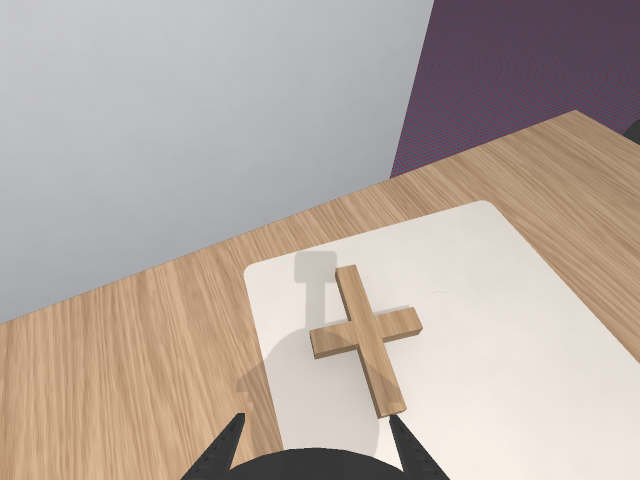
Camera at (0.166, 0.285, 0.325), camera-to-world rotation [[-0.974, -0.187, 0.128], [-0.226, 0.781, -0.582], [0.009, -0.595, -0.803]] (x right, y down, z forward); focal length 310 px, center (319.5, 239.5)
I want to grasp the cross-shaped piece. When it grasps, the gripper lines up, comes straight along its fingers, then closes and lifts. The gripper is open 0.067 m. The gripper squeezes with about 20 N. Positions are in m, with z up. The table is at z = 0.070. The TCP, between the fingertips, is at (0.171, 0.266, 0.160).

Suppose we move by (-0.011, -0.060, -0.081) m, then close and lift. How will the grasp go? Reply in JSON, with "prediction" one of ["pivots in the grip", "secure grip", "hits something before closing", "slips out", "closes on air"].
{"prediction": "secure grip"}

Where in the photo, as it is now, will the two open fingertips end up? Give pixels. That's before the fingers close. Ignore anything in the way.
(305, 349) and (391, 350)

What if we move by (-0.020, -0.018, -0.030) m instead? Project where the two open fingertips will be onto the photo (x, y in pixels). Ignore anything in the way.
(299, 397) and (417, 399)

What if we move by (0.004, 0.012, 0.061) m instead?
(177, 428) and (411, 431)

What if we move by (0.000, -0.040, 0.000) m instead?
(272, 334) and (396, 336)

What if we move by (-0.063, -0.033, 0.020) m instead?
(397, 365) and (546, 367)
